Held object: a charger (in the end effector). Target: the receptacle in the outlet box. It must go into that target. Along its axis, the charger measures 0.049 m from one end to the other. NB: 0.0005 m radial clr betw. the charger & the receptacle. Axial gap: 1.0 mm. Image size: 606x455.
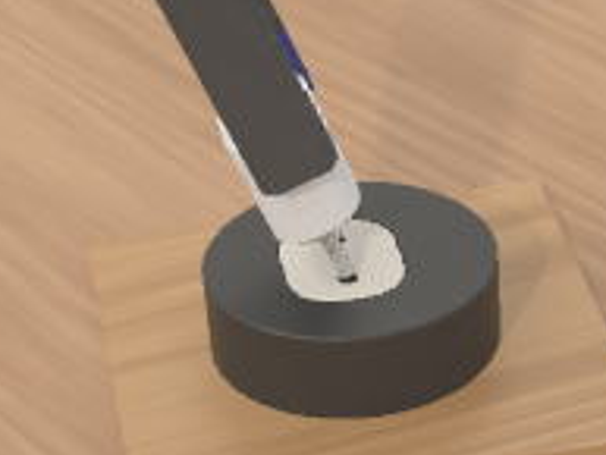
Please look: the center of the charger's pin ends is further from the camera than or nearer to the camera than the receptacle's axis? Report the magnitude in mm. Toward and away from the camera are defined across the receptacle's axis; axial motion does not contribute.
0.0 mm

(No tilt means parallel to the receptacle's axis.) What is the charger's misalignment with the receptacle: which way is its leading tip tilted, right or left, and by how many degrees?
Right, 20 degrees

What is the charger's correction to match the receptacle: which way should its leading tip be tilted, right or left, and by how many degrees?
Left, 20 degrees

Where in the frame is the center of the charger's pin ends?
(341, 255)

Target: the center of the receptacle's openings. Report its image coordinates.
(341, 259)

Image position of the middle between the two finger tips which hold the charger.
(288, 137)

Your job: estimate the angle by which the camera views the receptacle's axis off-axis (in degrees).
58

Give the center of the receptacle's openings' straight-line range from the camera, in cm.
68.9 cm

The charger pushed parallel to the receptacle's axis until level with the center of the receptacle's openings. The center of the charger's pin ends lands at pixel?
(341, 258)

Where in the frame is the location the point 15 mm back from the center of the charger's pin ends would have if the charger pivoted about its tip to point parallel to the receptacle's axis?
(337, 205)
